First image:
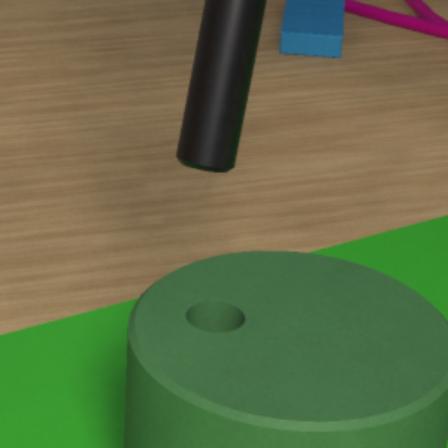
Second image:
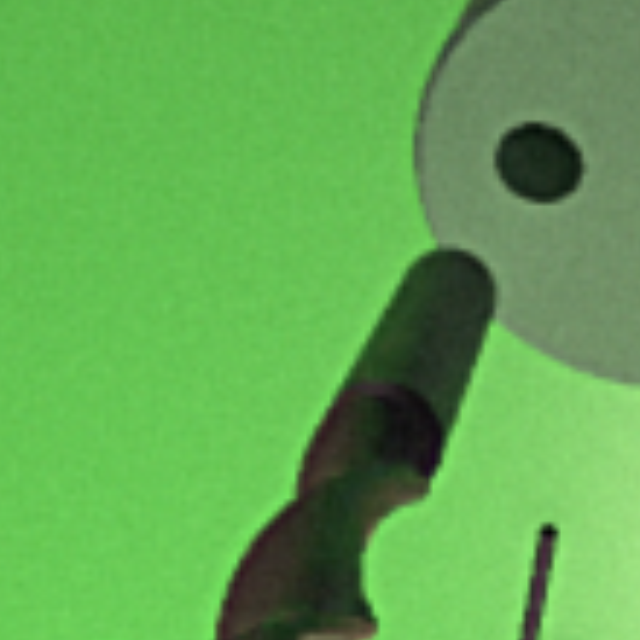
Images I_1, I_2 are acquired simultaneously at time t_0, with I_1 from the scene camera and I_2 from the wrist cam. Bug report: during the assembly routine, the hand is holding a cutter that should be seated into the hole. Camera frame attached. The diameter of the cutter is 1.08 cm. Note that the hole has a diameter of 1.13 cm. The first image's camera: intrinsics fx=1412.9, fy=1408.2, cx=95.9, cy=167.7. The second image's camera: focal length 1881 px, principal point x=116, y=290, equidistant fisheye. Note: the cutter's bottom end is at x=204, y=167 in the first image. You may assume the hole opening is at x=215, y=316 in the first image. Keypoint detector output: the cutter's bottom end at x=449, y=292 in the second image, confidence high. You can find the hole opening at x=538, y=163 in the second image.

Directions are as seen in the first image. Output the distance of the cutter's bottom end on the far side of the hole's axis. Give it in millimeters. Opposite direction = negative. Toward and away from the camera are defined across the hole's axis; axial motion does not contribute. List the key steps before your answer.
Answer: The first image: leading end at x=204, y=167, hole at x=215, y=316
The second image: leading end at x=449, y=292, hole at x=538, y=163
Let g be the gap along the axis, d the offset away from the first image's camera, and s the offset to the right in the first image
s ≈ -3.8 mm
In the first image it looks 26.6 mm out along the axis: 0.85 g + 0.53 d = 26.6
In the second image it looks 16.7 mm out along the axis: 0.5 g - 0.81 d - 0.31 s = 16.7
Solving: g = 31.2 mm, d = 0.1 mm
=> +0.1
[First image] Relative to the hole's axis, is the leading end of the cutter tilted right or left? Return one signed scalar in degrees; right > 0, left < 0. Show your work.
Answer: Leading end at x=204, y=167
20 mm back along its center line: x=224, y=58
If it were straight, that would be at x=210, y=64
The difference has a component of 14.4 px right
At about 5.7 px/mm, that's 14.4 / 5.7 = 2.5 mm
Its back end leans asin(2.5 / 20) = 7° that way, so its leading end points left
=> -7
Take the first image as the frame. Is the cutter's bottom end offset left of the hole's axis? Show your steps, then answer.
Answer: Leading end at x=204, y=167, hole at x=215, y=316
Gap along the axis ≈ 31.2 mm
Pushed straight in, it lands at x=195, y=314
Its miss has a component of 20.0 px left
Scale that way ≈ 5.29 px/mm
Offset = 20.0 / 5.29 = 3.8 mm
=> Yes
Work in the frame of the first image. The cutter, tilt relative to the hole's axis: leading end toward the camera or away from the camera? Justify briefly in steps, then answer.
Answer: If it were straight, the cutter would be seen about 64° from end-on
It's seen about 82° from end-on
Its back end leans 82 - 64 = 18° away from the camera, so its leading end points toward the camera
=> Toward
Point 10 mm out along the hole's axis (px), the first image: x=218, y=271
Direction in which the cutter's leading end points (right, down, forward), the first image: [-0.17, 0.97, 0.15]
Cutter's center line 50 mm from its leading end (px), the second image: x=381, y=440
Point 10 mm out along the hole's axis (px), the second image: x=522, y=203
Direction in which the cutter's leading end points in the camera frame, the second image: [0.28, -0.25, 0.93]
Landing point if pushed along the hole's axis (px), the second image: x=508, y=159
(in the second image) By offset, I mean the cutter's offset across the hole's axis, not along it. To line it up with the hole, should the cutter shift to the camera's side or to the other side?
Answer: the camera's side
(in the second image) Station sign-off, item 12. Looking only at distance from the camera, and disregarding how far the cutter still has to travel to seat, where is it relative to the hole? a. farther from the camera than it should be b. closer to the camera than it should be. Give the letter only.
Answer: a
